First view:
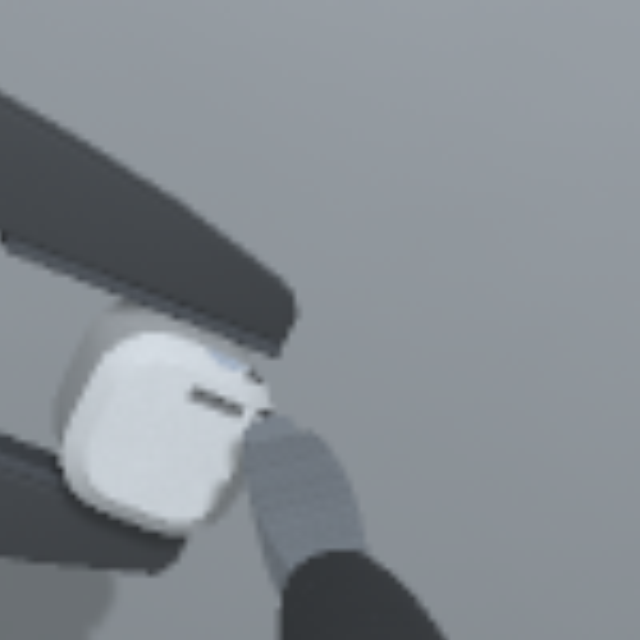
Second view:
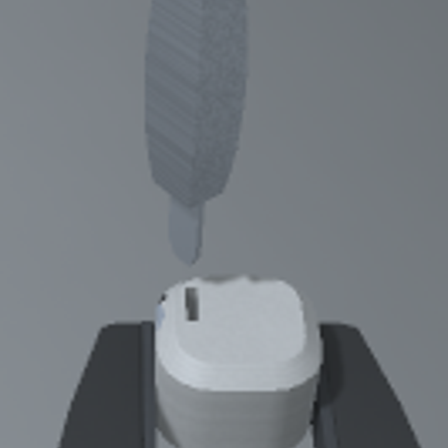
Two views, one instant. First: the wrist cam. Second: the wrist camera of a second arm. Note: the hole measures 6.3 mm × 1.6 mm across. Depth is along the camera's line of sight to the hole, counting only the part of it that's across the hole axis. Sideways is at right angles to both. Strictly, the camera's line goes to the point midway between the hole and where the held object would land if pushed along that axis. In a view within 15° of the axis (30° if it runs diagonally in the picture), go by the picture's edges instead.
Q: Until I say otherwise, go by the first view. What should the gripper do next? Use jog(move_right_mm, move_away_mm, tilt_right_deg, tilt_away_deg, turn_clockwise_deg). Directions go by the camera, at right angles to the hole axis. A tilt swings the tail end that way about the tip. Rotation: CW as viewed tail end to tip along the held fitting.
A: jog(-3.9, -2.7, 1, 0, 38)
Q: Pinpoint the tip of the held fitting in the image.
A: (264,420)
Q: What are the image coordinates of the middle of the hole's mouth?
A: (215,402)
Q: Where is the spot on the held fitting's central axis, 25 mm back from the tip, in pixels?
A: (301,509)
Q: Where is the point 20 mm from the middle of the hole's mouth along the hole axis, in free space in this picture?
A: (242,468)
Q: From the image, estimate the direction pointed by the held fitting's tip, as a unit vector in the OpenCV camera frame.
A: [-0.10, -0.48, 0.87]
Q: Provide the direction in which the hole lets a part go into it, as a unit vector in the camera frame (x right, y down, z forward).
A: [-0.11, -0.47, 0.88]
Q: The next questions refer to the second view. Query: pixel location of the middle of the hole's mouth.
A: (192,303)
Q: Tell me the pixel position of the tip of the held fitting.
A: (183,260)
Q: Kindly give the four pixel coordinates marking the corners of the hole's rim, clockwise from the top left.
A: (184,286), (197,286), (199,320), (186,320)
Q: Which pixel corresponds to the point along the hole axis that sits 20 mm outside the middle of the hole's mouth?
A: (198,185)
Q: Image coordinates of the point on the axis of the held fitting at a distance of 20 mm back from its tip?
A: (191,139)
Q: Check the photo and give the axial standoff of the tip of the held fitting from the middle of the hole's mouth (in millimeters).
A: 3.4 mm
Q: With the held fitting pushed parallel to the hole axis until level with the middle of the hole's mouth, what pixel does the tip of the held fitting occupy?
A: (182,278)
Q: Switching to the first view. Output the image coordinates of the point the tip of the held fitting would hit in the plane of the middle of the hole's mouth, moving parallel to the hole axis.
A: (259,409)
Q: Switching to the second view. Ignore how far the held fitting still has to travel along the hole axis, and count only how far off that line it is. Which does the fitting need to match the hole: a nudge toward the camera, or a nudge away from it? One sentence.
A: It needs a nudge toward the camera.
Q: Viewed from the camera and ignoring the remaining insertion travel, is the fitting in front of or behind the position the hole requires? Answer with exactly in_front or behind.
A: behind
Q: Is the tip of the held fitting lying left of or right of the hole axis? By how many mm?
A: left, 1.5 mm
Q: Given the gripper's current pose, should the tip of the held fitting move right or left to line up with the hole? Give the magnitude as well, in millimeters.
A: right, 1.5 mm
